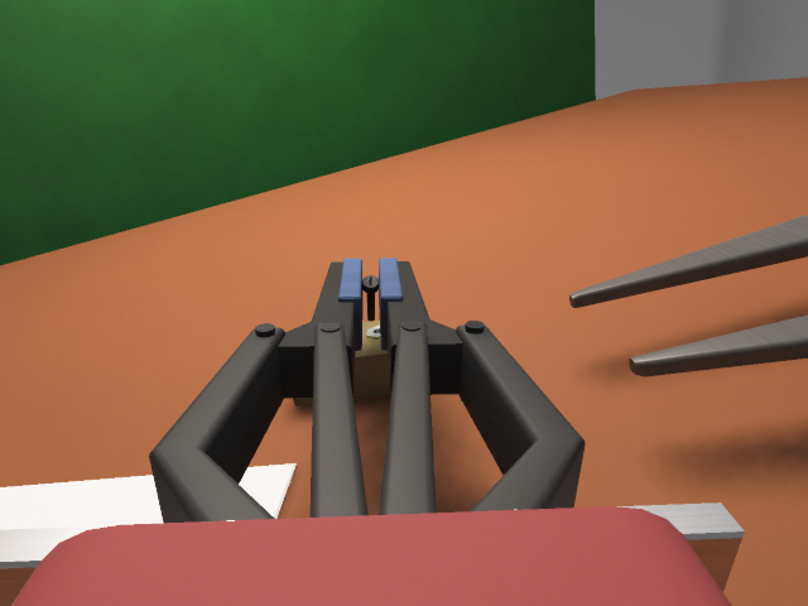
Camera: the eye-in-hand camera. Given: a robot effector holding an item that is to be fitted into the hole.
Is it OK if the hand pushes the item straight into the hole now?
No. Swing the item's upper end 6 degrees to the left and 31 degrees away from the viewer, pivoting on its tip. Move the item 2 mm to the right and 3 mm toward the viewer. Then slide it straight in.
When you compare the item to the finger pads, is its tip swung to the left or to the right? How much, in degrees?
0 degrees
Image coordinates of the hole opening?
(378, 330)
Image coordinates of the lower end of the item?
(371, 318)
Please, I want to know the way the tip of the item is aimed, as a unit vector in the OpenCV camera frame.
[-0.04, 0.59, 0.81]
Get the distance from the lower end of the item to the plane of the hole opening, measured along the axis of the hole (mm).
4 mm
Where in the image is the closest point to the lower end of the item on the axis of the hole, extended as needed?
(376, 320)
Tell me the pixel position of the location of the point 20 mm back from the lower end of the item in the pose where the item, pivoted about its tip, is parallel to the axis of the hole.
(360, 267)
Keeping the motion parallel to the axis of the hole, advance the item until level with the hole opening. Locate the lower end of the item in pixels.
(373, 328)
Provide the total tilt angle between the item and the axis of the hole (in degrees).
32 degrees
